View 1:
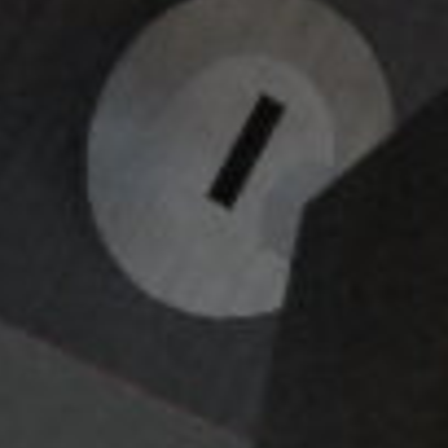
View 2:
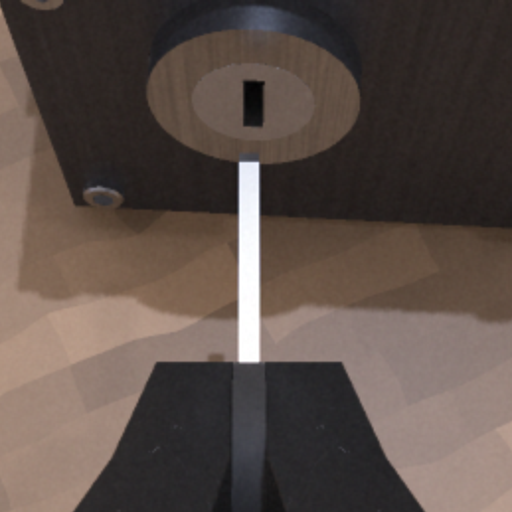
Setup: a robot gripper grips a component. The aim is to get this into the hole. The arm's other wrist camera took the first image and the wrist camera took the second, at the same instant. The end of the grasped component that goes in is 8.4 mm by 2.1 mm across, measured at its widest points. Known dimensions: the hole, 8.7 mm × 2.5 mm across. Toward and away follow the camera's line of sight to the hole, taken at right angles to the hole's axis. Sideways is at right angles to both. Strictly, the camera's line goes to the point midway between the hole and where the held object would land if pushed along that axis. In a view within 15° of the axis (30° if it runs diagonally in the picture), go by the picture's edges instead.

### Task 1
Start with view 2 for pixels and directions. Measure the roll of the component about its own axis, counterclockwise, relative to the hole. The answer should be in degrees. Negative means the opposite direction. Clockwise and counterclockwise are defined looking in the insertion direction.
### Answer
0
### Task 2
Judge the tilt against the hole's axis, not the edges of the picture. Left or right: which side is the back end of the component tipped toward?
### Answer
Right
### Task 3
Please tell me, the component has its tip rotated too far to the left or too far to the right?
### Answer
Too far to the left.
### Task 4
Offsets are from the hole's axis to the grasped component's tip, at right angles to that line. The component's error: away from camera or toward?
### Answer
Toward the camera.
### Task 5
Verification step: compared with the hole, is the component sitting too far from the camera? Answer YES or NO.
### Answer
NO
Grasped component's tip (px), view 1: (283, 194)
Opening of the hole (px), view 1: (246, 151)
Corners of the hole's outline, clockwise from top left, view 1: (261, 91), (287, 106), (231, 211), (204, 196)
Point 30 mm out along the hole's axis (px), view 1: (446, 225)
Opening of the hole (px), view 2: (253, 104)
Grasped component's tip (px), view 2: (249, 159)
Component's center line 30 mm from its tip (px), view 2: (249, 415)
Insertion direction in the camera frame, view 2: [0.06, -0.97, 0.22]
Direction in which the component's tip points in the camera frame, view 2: [0.00, -0.98, 0.22]
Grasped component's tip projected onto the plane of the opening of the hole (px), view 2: (253, 93)
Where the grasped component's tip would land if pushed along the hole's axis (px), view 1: (234, 175)
